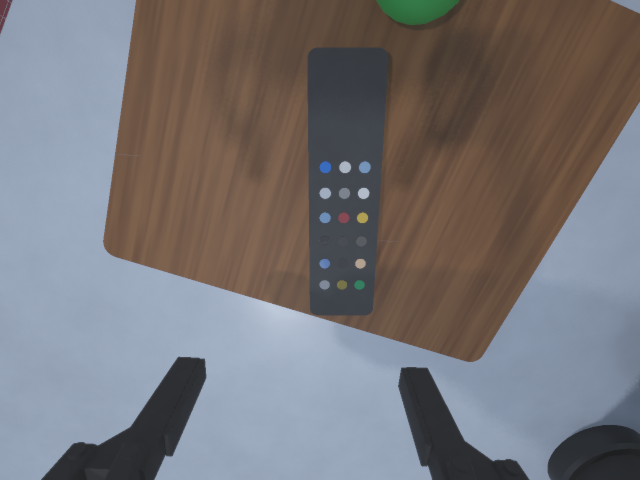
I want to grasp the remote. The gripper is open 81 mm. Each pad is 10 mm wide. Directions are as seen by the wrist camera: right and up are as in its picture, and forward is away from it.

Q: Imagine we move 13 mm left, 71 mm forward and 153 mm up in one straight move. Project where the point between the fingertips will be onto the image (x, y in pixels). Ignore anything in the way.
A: [287, 85]

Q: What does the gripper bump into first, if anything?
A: The remote
